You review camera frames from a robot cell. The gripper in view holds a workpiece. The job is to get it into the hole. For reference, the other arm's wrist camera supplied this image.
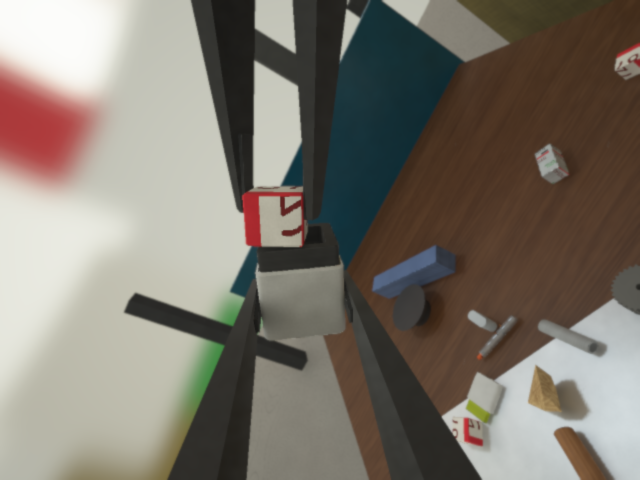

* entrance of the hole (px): (296, 235)
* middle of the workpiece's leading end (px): (278, 238)
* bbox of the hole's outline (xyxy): [268, 225, 326, 247]
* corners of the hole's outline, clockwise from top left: (271, 229), (321, 225), (326, 242), (268, 247)
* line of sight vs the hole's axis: 71°
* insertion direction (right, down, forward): [0.06, 0.94, 0.34]
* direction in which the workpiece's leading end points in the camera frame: [0.00, 0.96, 0.29]
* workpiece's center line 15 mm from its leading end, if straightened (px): (275, 203)
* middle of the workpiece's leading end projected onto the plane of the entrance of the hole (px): (279, 241)
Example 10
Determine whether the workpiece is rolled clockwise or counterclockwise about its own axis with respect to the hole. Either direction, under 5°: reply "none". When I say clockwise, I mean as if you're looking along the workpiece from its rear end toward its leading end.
clockwise
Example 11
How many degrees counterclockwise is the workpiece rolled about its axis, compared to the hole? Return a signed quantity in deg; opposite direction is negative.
-8
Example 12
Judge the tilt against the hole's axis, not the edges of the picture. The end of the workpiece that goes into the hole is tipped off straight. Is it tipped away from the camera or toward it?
toward
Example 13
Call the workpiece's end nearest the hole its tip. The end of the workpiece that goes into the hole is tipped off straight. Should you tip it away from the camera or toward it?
away
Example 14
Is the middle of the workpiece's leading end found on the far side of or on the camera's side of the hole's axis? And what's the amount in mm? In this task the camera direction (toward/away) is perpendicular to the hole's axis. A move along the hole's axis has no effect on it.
5.4 mm to the camera's side
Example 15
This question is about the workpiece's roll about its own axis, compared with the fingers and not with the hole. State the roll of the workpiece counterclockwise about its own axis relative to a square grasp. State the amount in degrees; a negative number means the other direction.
21
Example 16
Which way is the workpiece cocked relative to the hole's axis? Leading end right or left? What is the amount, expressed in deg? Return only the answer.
4° left
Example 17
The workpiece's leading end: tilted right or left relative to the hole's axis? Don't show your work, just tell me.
left
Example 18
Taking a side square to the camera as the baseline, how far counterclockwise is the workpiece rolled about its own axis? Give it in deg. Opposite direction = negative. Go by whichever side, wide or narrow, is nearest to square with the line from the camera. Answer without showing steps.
-10
